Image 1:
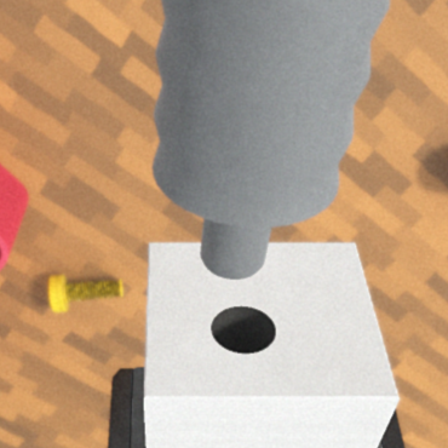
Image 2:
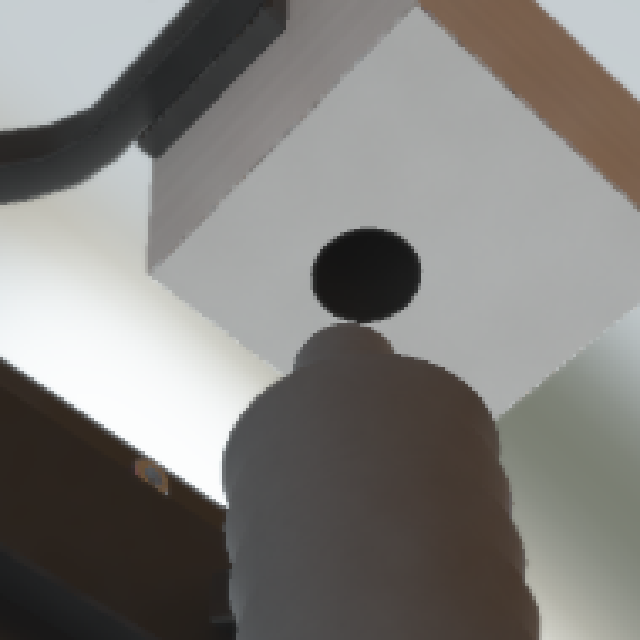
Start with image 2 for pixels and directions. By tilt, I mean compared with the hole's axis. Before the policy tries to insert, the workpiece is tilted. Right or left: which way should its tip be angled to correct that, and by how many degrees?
Right, 3 degrees
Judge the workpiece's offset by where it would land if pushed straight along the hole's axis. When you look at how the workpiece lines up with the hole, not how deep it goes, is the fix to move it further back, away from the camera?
Yes
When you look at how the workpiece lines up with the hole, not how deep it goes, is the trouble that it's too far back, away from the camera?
No
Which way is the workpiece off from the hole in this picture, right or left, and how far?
Left, 2.1 mm
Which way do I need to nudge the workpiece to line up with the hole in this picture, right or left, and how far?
Right, 2.1 mm
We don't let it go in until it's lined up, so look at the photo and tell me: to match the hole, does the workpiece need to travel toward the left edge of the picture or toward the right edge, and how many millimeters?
Toward the right edge, 2.1 mm
